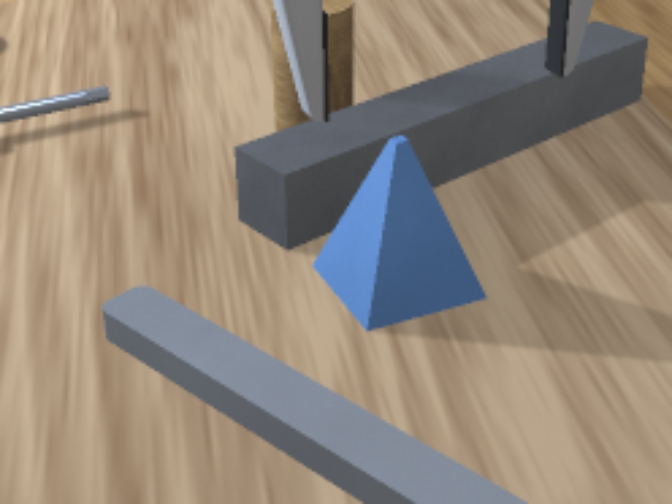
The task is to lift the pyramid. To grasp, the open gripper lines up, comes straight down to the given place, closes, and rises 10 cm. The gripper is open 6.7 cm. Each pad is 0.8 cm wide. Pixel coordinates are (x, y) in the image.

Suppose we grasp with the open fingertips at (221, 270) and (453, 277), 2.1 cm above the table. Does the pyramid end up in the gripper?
No
